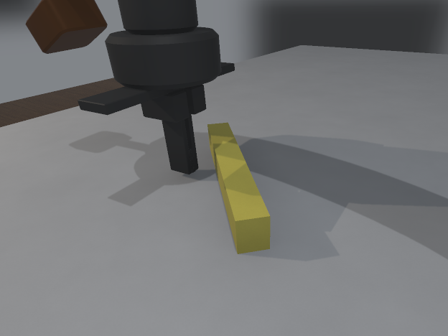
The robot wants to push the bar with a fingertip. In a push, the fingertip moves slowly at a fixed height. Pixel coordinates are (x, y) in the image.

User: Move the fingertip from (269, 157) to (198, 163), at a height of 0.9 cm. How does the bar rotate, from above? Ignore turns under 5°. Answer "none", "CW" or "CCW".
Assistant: CCW
